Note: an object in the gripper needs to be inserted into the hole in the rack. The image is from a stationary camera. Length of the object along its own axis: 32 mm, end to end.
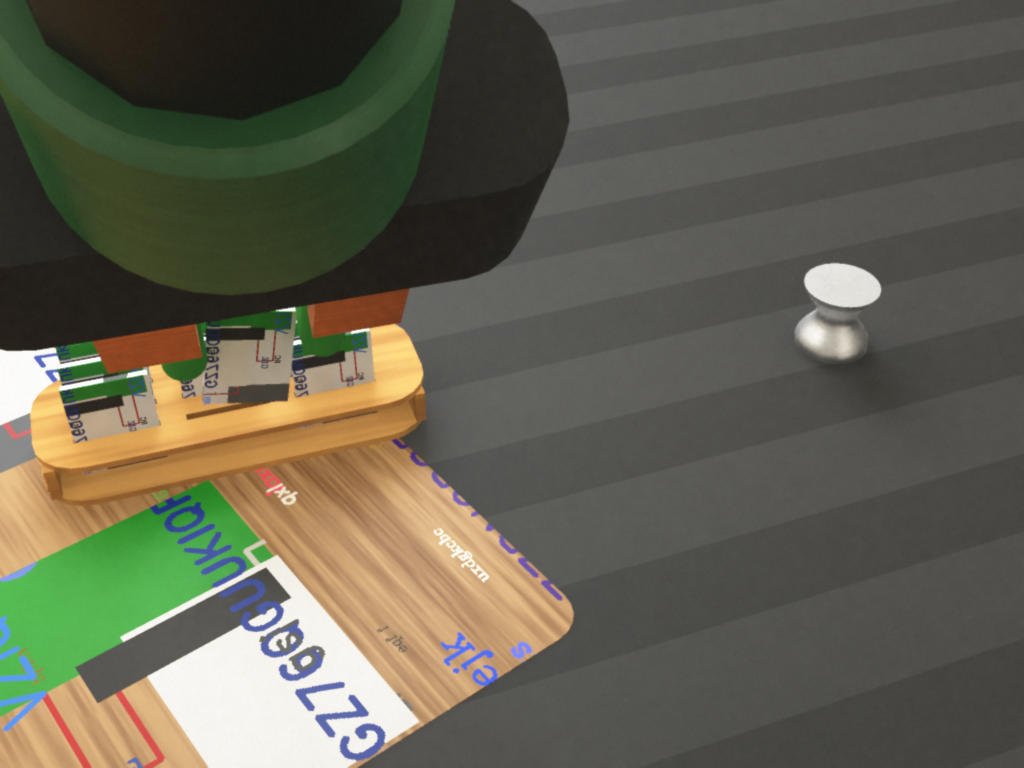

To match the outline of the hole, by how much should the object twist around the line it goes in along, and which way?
Anticlockwise, 2.0°.
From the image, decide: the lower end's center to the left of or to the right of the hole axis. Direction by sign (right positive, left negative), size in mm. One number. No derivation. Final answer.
5
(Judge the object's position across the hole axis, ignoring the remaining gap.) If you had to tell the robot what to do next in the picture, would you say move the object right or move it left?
I'd say move it left.
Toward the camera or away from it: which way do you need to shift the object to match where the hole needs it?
Away
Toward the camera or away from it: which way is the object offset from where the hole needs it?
Toward
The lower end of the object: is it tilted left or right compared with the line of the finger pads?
Left
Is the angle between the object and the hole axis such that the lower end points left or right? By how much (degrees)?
Left, 10.8°
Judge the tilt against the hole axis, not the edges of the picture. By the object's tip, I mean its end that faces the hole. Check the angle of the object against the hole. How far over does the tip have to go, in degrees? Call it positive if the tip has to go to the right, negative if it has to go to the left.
+10.8°
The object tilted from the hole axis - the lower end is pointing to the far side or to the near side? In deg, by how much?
0.0°
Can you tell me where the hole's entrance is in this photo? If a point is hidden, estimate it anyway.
(228, 408)
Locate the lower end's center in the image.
(245, 400)
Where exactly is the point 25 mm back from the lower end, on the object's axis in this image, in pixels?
(250, 330)
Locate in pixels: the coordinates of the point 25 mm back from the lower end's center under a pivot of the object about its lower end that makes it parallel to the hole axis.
(233, 331)
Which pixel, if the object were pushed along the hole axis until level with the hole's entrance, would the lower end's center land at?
(248, 420)
